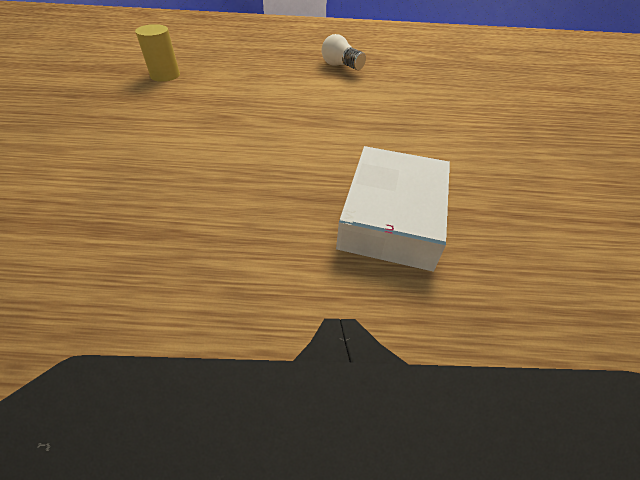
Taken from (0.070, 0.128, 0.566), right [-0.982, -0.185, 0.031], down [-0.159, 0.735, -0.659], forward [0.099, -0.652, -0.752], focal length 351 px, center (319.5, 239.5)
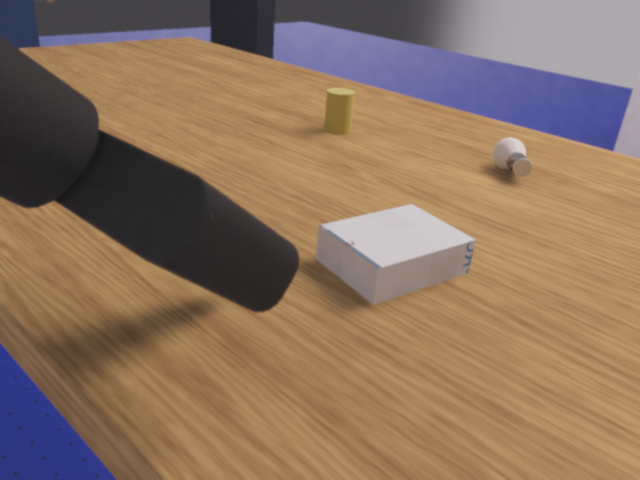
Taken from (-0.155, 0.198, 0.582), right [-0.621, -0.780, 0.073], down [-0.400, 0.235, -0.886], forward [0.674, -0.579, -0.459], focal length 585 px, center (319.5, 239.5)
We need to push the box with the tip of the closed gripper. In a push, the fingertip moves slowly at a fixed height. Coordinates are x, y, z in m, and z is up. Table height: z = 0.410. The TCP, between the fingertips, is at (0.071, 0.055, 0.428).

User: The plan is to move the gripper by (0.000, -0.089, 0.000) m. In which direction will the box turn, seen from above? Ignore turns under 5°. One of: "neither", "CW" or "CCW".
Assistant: CW

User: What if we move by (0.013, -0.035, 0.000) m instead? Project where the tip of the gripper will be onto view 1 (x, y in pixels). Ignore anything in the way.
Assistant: (324, 257)

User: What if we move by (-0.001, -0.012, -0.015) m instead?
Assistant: (343, 317)

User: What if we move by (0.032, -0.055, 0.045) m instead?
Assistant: (294, 151)

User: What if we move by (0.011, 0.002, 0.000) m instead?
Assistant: (313, 323)

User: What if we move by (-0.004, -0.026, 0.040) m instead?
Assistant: (366, 219)
